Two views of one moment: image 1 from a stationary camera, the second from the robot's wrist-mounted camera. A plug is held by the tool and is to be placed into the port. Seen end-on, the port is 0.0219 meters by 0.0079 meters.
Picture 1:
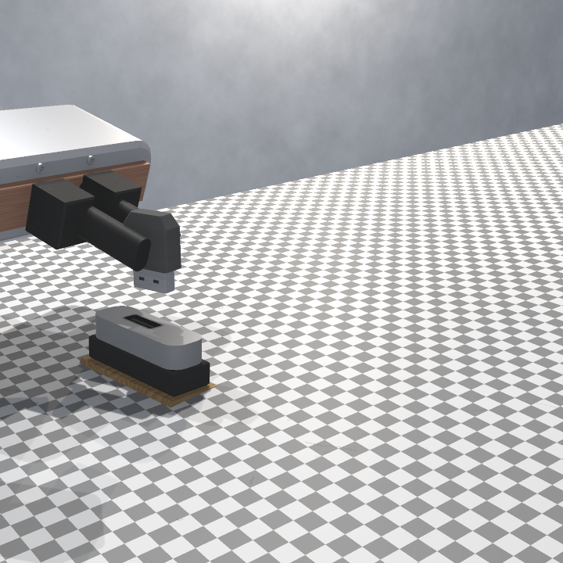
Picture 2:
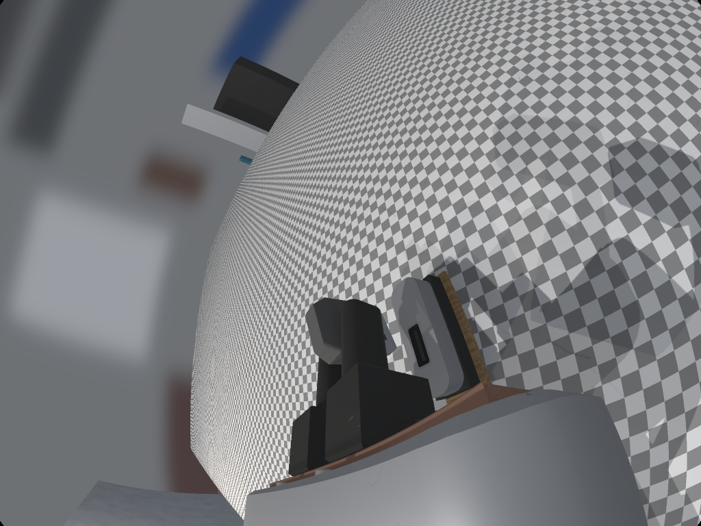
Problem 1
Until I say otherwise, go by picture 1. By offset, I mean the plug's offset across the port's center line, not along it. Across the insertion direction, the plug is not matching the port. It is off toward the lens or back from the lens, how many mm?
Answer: Toward the lens, 4.0 mm.

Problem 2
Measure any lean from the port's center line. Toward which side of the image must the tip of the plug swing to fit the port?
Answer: Left

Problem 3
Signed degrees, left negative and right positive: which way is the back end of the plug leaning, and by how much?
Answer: -2°

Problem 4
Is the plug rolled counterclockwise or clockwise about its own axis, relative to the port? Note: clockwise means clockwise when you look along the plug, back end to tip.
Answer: counterclockwise

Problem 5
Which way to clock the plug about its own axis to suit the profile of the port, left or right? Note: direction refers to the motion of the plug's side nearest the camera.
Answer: left

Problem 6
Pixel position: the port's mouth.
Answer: (142, 321)

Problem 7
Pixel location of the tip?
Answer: (154, 288)

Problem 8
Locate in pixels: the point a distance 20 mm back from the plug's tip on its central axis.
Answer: (152, 249)

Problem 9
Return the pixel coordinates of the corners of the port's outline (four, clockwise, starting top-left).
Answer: (122, 317), (135, 314), (162, 325), (149, 328)

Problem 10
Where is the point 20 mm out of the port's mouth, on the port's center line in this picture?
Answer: (142, 283)

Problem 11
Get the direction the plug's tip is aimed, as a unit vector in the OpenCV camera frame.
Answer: [0.00, 0.96, 0.29]

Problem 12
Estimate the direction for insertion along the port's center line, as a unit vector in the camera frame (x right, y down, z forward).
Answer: [-0.04, 0.96, 0.29]

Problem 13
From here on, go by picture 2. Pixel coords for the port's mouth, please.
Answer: (418, 345)

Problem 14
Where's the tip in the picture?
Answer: (384, 333)

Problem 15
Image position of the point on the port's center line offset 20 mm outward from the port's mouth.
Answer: (388, 344)

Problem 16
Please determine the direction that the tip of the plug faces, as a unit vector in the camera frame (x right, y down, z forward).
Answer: [0.82, 0.20, 0.54]

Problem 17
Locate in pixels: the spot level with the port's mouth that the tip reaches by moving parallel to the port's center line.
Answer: (411, 335)

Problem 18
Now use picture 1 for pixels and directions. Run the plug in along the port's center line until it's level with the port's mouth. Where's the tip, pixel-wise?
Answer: (154, 323)

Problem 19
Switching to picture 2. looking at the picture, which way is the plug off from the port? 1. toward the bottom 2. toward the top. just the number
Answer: 2
